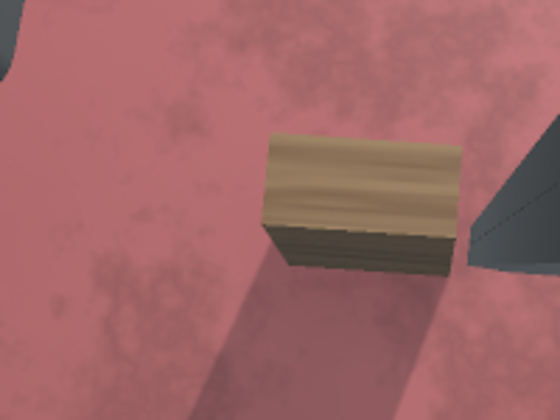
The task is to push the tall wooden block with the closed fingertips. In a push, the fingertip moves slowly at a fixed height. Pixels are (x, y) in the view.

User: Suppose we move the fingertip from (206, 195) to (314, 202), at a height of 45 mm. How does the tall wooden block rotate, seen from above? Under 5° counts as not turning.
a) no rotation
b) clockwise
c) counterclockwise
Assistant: a
